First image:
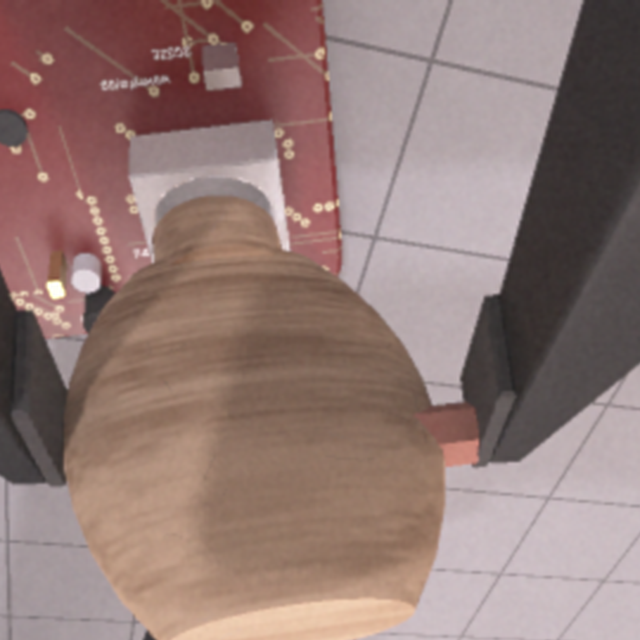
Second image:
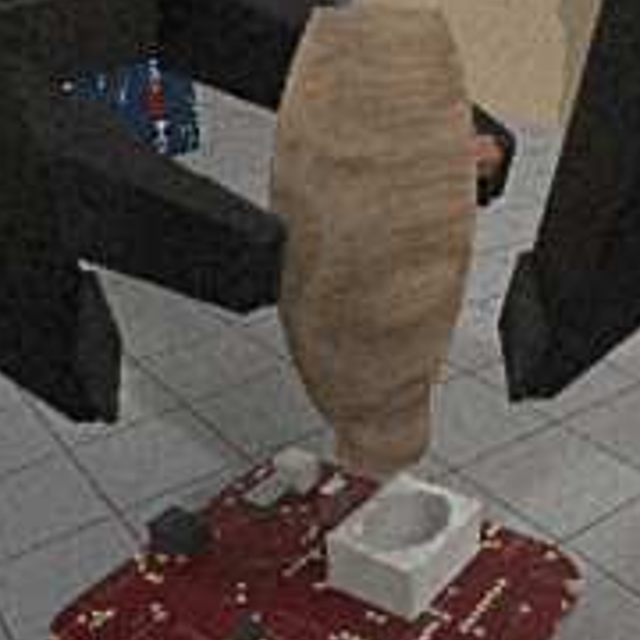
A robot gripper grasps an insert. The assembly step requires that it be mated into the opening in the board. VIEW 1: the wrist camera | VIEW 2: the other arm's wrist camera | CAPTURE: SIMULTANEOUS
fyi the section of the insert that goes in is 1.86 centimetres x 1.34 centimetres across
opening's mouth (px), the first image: (213, 218)
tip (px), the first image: (214, 234)
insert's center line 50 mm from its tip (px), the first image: (261, 472)
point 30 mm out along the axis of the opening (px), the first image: (220, 342)
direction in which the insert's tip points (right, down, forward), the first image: [-0.20, -0.77, 0.61]
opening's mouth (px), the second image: (405, 517)
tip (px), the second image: (384, 454)
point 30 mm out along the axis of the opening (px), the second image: (402, 363)
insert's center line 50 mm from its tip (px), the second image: (382, 158)
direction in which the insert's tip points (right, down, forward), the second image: [0.00, 0.86, 0.51]
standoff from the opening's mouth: 11.2 mm
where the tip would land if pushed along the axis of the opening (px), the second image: (385, 507)
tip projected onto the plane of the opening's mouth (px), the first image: (212, 191)

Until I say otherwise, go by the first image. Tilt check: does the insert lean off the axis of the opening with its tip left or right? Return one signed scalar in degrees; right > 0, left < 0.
-5

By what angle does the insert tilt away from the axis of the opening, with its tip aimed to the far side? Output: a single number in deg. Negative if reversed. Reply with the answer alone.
2

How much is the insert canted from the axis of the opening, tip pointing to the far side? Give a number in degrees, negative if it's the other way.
2

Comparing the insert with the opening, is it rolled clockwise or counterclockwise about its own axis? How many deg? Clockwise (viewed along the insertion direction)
clockwise, 5°

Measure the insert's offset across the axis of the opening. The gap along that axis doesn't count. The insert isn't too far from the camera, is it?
No, it isn't.

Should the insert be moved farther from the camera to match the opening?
Yes
